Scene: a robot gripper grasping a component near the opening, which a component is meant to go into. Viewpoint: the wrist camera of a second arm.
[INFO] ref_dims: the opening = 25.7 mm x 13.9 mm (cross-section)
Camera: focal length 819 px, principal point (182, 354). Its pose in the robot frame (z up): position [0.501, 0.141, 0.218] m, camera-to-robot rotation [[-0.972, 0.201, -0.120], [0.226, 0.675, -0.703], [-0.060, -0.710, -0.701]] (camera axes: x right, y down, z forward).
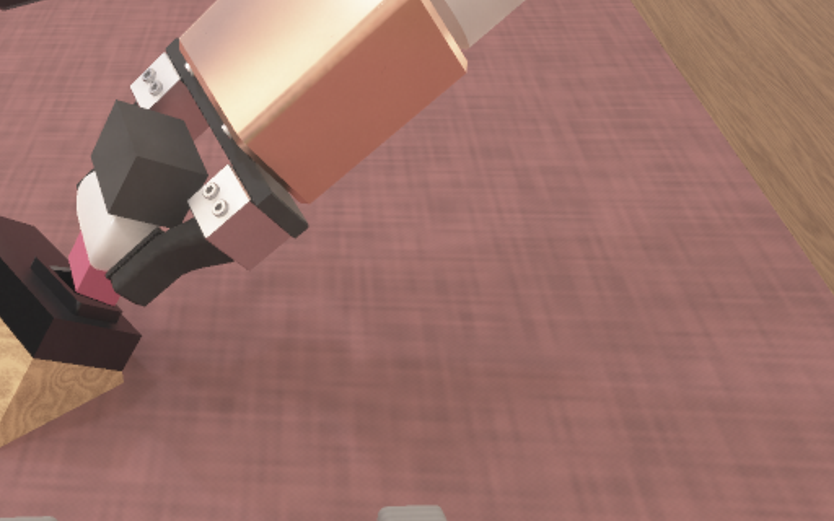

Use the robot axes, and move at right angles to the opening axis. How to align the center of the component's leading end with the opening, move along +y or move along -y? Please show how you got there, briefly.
Move right ≈ -2.5 mm, along [-0.78, 0.40, -0.48]
Move farther from the camera ≈ 6.3 mm, along [-0.20, -0.88, -0.42]
y: -2.5 × 0.4 + 6.3 × -0.88 = -6.5 mm
=> -y
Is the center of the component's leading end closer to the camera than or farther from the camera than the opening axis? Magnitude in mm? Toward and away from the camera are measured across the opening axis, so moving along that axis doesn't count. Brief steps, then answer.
Leading end at (89, 278), opening at (79, 283)
Gap along the axis ≈ 5.2 mm
Pushed straight in, it lands at (83, 291)
Its miss has a component of 5.2 px closer to the camera
Scale that way ≈ 0.83 px/mm
Offset = 5.2 / 0.83 = 6.3 mm
=> closer, 6.3 mm
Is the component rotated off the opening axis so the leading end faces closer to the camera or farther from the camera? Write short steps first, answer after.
If it were straight, the component would be seen about 74° from end-on
It's seen about 54° from end-on
Its rear end leans 74 - 54 = 20° closer to the camera, so its leading end points farther from the camera
=> farther
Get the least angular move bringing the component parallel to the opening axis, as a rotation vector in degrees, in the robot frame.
[15, -9, 9]
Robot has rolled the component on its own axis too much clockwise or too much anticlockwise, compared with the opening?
clockwise
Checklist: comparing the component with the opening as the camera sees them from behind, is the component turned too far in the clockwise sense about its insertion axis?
Yes
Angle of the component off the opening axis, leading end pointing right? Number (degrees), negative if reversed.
1
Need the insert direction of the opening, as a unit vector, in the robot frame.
[0.60, 0.23, -0.77]
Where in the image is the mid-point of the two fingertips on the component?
(105, 246)
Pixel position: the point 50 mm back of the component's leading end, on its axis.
(148, 162)
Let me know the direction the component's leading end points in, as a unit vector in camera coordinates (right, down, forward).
[-0.44, 0.67, 0.60]
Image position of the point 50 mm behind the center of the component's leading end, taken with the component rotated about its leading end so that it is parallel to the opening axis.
(157, 149)
